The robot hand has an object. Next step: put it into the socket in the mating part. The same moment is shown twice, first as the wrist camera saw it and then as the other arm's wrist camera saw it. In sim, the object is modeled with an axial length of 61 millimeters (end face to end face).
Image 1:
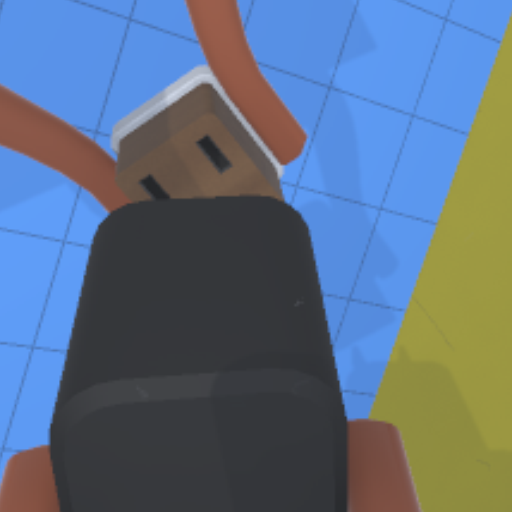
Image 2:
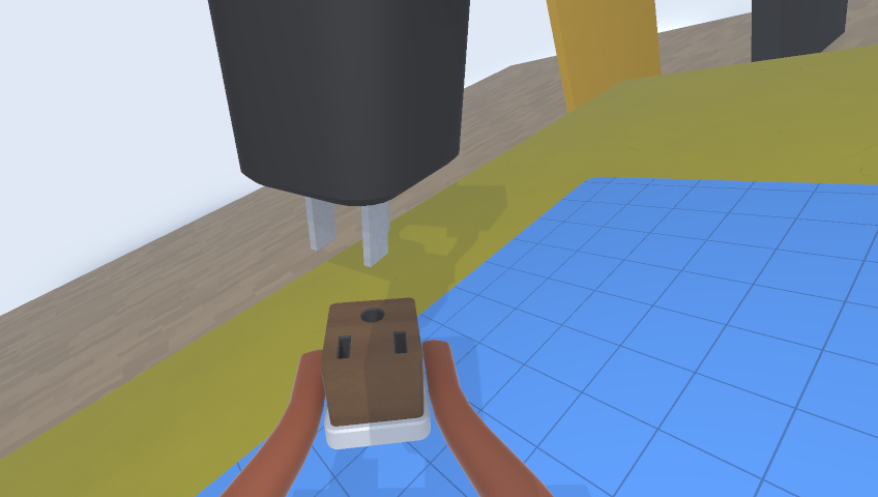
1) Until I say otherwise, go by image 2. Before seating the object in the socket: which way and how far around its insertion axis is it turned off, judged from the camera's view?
clockwise 33°
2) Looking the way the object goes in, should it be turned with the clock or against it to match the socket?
Against it
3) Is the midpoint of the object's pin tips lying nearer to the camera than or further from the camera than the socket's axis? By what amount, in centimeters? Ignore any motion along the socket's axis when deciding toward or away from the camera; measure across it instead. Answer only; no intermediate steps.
0.01 cm nearer
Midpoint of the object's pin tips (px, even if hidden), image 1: [208, 254]
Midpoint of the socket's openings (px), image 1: [202, 194]
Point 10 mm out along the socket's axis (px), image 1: [205, 218]
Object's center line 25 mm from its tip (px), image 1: [208, 340]
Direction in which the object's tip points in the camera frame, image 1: [-0.14, -0.47, 0.87]
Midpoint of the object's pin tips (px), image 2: [364, 242]
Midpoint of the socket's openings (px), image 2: [372, 329]
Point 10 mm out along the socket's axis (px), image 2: [369, 295]
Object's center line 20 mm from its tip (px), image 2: [359, 148]
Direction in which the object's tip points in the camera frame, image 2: [-0.04, 0.87, 0.49]
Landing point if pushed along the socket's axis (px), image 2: [372, 330]
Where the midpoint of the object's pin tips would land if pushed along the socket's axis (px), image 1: [202, 194]
